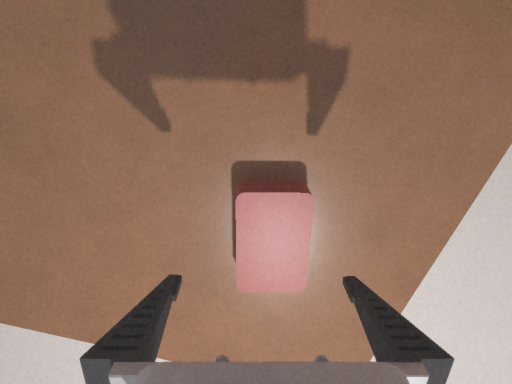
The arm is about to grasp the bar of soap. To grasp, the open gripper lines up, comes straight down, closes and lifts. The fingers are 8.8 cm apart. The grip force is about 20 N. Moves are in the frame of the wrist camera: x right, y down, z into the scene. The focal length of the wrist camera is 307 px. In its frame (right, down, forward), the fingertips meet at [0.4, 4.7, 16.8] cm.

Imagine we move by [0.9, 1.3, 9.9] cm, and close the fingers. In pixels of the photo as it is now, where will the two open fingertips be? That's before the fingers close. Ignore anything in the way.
[219, 261] and [320, 262]

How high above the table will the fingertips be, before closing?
0.8 cm

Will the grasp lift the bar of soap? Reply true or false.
true
